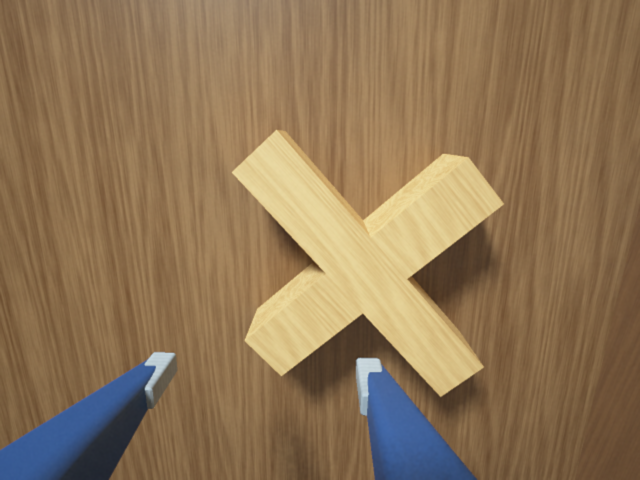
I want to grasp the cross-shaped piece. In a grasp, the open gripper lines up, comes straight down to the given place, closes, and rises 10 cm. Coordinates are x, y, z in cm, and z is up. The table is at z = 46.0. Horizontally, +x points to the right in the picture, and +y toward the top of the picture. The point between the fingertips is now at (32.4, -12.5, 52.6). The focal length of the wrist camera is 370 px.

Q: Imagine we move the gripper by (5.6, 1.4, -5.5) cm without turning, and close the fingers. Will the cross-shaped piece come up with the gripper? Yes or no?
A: No
